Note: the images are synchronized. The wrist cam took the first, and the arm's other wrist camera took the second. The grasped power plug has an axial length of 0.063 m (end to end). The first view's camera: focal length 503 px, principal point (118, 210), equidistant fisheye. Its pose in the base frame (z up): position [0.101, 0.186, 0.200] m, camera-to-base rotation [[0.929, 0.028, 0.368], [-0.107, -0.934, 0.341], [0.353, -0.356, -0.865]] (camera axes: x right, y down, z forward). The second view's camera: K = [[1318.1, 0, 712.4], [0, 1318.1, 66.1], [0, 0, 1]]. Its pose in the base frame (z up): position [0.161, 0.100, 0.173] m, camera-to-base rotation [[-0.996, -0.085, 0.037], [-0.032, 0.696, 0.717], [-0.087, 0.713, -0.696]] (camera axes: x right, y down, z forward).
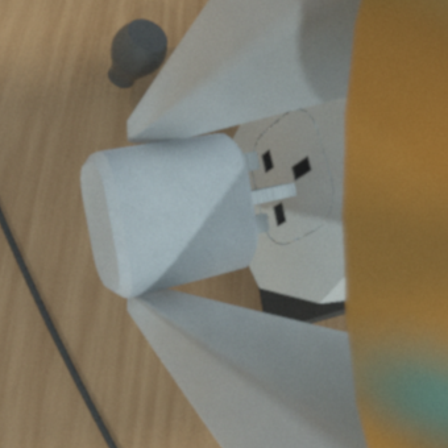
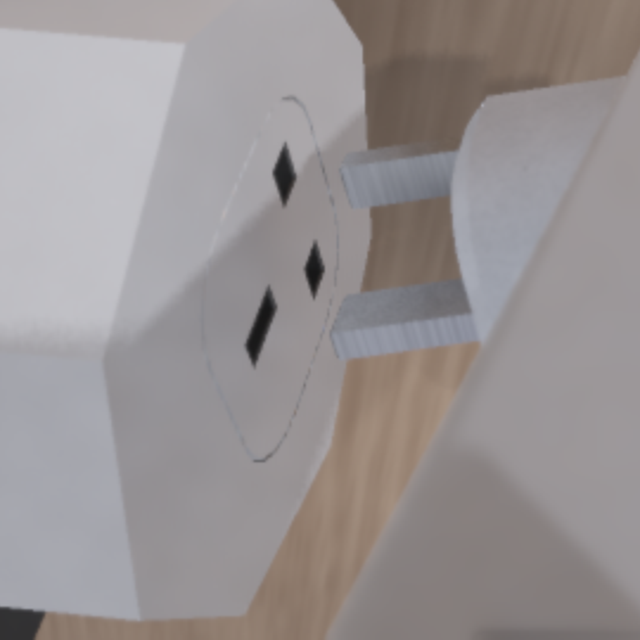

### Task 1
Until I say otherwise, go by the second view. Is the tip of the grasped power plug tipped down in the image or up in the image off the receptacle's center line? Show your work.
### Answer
Tip at (352, 292)
20 mm back along its center line: (505, 270)
If it were straight, that would be at (507, 306)
The difference has a component of 35.7 px up in the image
At about 7.96 px/mm, that's 35.7 / 7.96 = 4.5 mm
Its rear end leans asin(4.5 / 20) = 13° that way, so its tip points down in the image
=> down

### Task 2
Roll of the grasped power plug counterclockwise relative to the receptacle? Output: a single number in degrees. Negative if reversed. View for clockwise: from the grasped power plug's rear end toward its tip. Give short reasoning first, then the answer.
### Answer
Across its tip, its midline runs from (322, 198) to (381, 379)
Matched to the receptacle, that would run from (314, 225) to (387, 351)
So it's rolled about 20° clockwise
=> -20

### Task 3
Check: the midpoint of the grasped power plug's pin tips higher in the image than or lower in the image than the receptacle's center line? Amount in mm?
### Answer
0.8 mm lower

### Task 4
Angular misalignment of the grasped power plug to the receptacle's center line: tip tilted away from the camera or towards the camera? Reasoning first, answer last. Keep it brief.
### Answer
If it were straight, the grasped power plug would be seen about 74° from end-on
It's seen about 71° from end-on
Its rear end leans 74 - 71 = 3° towards the camera, so its tip points away from the camera
=> away

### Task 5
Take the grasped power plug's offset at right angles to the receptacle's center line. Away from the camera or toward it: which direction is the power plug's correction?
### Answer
Away from the camera.
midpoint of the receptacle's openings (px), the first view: (288, 177)
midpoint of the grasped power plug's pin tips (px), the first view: (276, 190)
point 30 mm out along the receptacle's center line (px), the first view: (221, 171)
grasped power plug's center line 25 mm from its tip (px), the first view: (212, 203)
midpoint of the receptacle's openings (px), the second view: (279, 279)
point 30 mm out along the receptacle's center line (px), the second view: (495, 299)
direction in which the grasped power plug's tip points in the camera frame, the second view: [-0.99, 0.15, 0.05]
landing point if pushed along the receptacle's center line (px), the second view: (248, 282)
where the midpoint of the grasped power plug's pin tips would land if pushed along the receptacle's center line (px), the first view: (305, 192)
